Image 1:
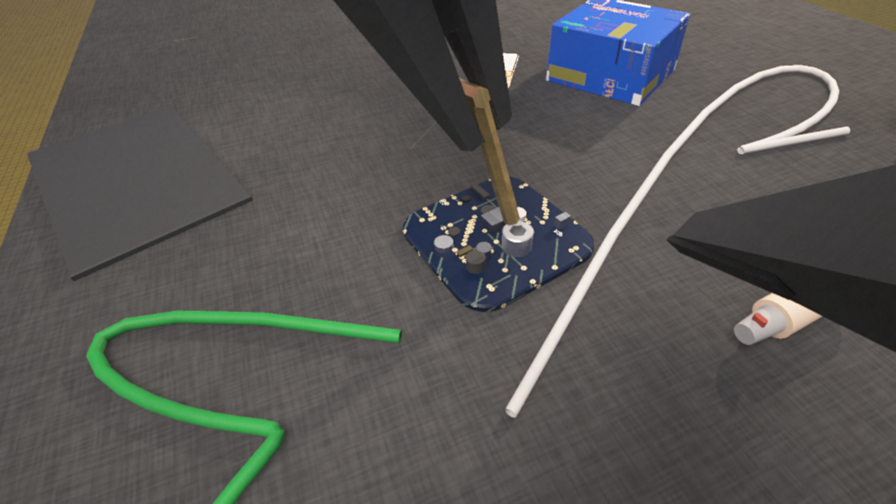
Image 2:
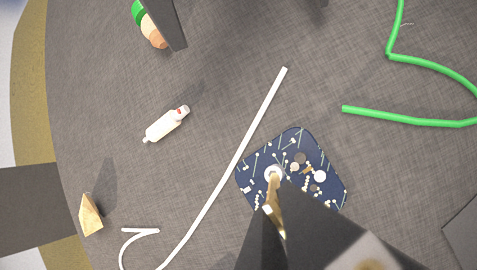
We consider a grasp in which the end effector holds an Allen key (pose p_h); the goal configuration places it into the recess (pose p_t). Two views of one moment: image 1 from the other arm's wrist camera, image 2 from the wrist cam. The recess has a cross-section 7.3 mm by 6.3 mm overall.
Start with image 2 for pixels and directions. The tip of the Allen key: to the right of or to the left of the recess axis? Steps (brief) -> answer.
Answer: Leading end at (274, 177), recess at (273, 175)
Gap along the axis ≈ 4.9 mm
Pushed straight in, it lands at (276, 175)
Its miss has a component of 3.7 px to the right
Scale that way ≈ 1.48 px/mm
Offset = 3.7 / 1.48 = 2.5 mm
Answer: Right
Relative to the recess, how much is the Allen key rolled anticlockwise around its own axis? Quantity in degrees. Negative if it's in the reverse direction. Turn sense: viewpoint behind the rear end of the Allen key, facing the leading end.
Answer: -1
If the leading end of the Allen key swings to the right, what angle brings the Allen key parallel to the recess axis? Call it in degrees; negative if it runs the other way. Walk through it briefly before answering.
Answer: Leading end at (274, 177)
50 mm back along its center line: (272, 205)
If it were straight, that would be at (244, 200)
The difference has a component of 27.7 px to the right
At about 2.21 px/mm, that's 27.7 / 2.21 = 12.5 mm
Its rear end leans asin(12.5 / 50) = 14° that way, so its leading end points to the left
Answer: +14
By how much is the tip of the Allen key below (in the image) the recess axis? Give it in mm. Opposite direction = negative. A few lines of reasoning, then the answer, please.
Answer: Leading end at (274, 177), recess at (273, 175)
Gap along the axis ≈ 4.9 mm
Pushed straight in, it lands at (276, 175)
Its miss has a component of 0.4 px toward the bottom of the picture
Scale that way ≈ 1.49 px/mm
Offset = 0.4 / 1.49 = 0.3 mm
Answer: +0.3
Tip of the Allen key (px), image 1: (512, 220)
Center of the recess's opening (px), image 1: (517, 230)
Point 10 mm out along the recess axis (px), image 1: (519, 211)
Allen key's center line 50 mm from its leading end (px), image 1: (479, 106)
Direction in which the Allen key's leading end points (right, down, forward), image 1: [0.29, 0.70, 0.65]
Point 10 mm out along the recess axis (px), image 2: (268, 178)
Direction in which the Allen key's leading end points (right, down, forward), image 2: [0.16, -0.06, 0.98]
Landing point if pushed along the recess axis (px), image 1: (511, 230)
